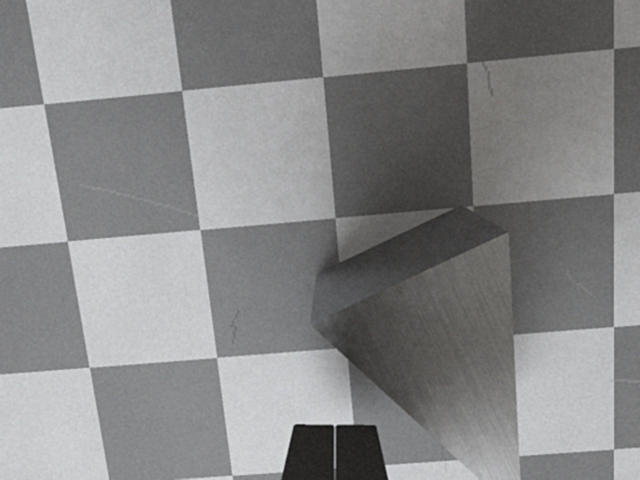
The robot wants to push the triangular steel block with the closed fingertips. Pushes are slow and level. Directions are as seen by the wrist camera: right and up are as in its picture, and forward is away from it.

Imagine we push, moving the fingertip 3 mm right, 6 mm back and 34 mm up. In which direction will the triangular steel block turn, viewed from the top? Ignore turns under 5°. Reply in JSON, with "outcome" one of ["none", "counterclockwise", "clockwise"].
{"outcome": "clockwise"}

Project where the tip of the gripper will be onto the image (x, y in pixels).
(350, 298)

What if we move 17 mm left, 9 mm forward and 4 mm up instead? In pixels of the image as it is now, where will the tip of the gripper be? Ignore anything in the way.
(250, 436)
